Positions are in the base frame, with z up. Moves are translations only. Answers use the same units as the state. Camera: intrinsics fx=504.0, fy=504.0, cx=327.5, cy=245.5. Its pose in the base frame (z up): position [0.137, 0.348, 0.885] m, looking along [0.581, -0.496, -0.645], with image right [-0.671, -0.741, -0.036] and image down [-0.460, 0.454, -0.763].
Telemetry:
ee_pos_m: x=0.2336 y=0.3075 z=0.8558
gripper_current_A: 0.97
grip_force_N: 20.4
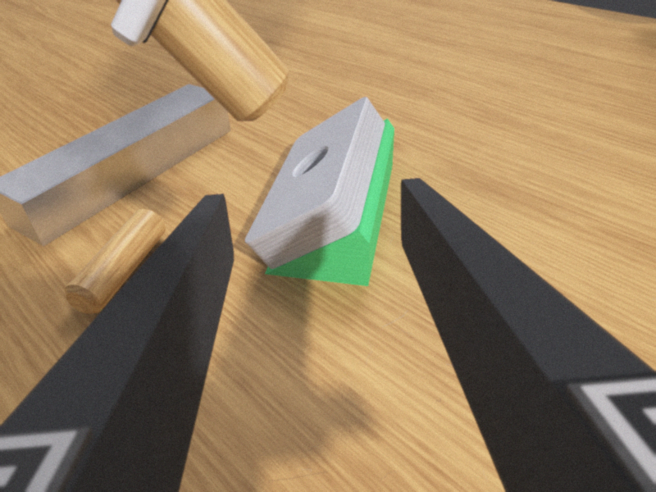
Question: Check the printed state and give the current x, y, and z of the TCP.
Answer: x=0.2336 y=0.3075 z=0.8558
